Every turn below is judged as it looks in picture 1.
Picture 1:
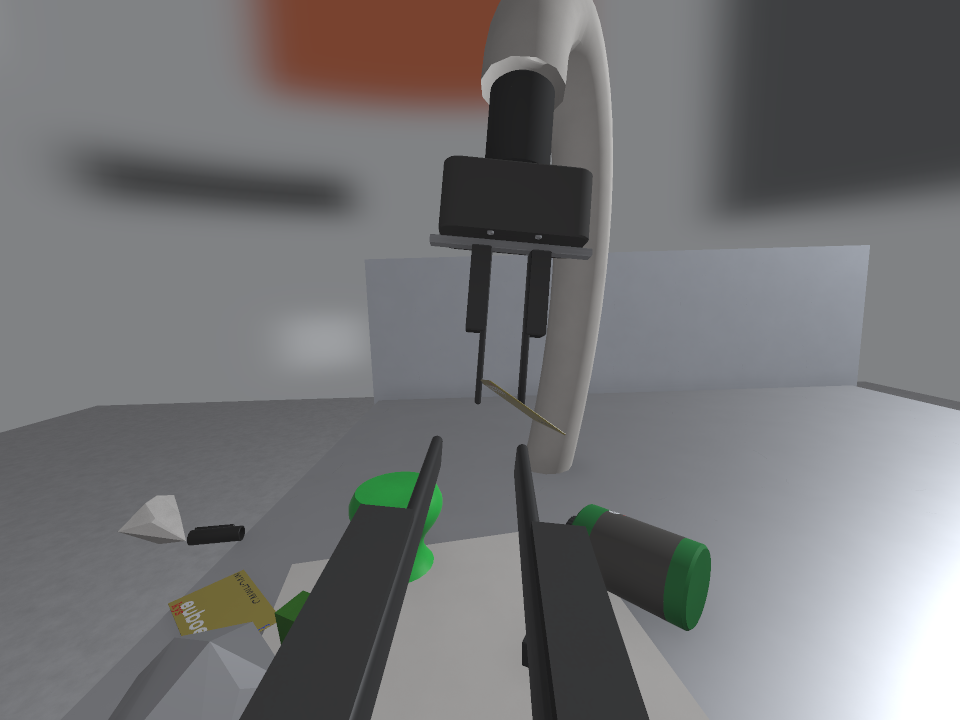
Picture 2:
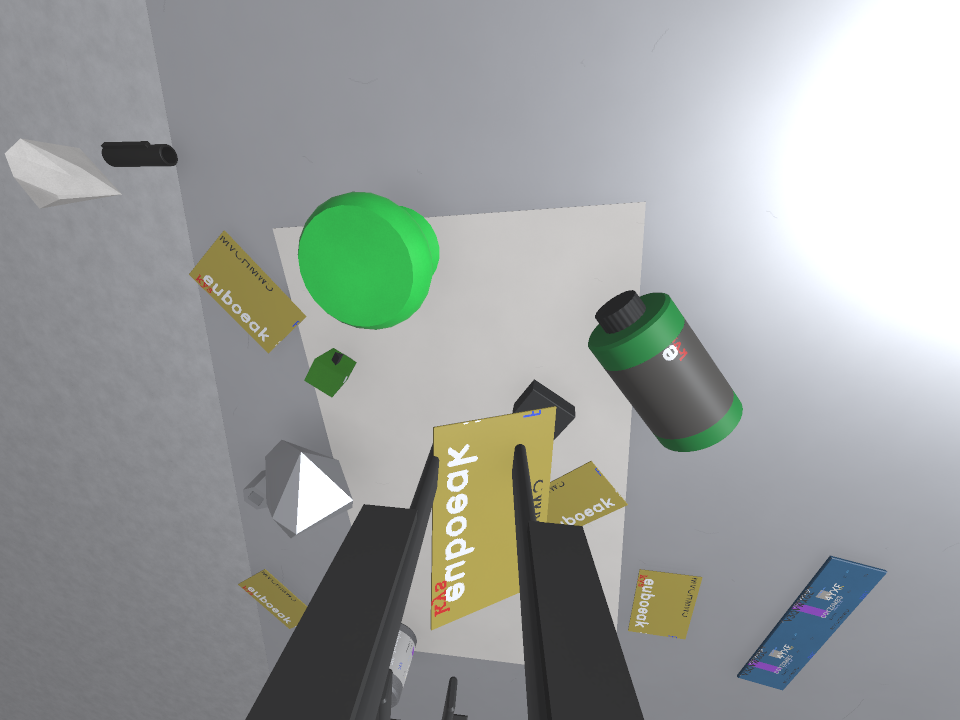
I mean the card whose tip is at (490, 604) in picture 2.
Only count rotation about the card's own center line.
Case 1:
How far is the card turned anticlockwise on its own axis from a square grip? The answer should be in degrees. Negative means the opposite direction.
-31
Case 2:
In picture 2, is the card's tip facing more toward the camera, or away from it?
away
